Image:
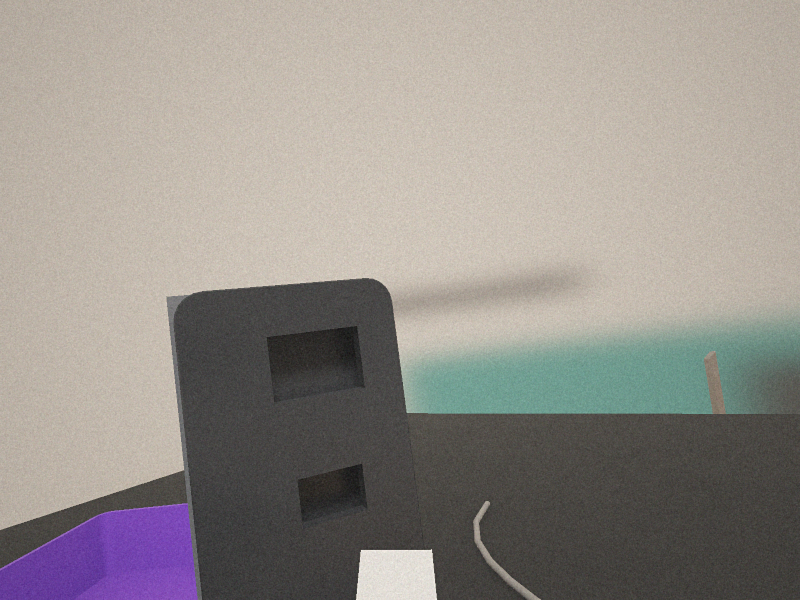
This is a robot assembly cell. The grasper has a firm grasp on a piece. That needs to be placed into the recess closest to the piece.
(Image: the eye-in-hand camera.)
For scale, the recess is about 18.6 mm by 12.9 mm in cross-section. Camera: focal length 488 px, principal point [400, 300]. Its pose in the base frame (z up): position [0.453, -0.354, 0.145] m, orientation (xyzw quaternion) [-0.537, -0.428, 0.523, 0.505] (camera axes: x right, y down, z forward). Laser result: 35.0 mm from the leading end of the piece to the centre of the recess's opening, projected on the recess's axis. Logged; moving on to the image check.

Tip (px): [396, 567]
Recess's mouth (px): [333, 495]
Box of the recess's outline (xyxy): [297, 463, 367, 528]
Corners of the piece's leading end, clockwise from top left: [360, 549], [431, 549], [431, 585], [361, 586]
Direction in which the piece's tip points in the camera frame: [-0.01, -0.23, 0.97]
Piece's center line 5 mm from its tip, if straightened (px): [406, 577]
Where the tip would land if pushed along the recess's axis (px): [344, 518]
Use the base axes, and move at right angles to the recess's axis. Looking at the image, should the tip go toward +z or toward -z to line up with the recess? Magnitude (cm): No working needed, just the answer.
+z, 0.7 cm
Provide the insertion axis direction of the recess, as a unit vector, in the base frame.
[-0.94, -0.34, 0.00]
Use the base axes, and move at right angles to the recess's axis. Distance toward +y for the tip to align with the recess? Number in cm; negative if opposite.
-0.2
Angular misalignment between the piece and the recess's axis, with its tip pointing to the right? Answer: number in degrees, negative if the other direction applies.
+22
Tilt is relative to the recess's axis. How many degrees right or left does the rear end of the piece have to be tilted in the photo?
22° right.
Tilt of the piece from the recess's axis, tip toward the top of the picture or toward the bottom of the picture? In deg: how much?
Up, 20°
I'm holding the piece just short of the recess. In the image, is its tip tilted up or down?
Up
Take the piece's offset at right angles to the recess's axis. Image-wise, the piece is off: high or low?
Low
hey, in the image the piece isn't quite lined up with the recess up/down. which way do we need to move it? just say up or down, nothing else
up
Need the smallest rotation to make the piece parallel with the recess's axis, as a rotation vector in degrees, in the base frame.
[6, -16, 26]
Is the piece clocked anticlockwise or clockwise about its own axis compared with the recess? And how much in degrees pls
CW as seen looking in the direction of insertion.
Clockwise, 4°
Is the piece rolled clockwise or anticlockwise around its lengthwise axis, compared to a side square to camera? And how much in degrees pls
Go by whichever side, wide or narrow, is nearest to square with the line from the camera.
0°
